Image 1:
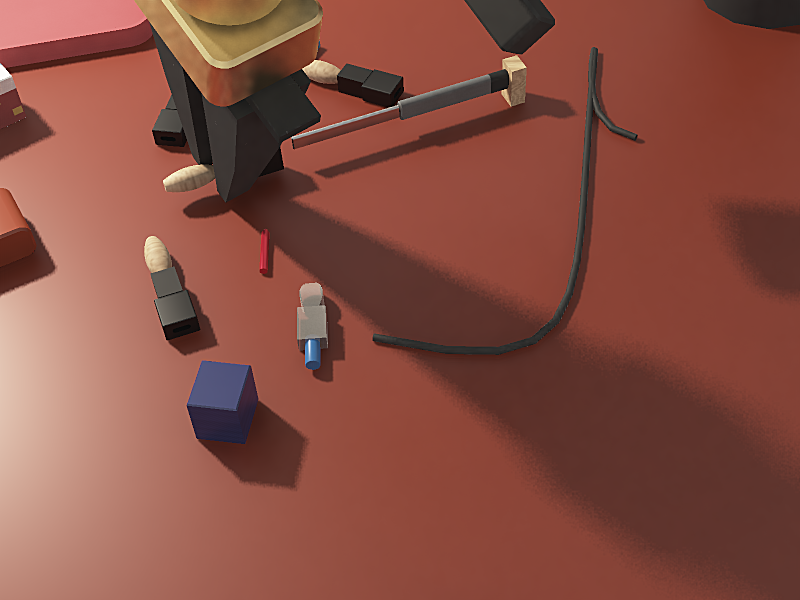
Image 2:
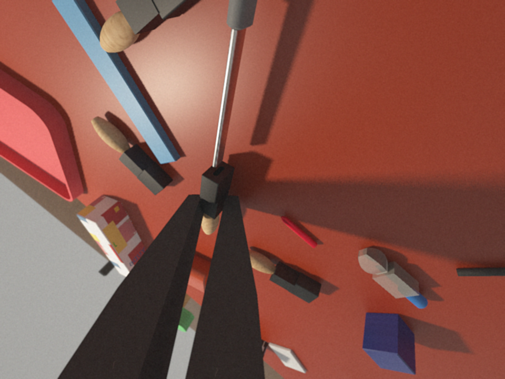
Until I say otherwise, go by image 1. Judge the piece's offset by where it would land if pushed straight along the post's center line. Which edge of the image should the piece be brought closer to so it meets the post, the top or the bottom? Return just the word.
top
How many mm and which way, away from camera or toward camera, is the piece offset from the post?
2 mm away from the camera.
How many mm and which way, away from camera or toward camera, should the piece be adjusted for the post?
2 mm toward the camera.
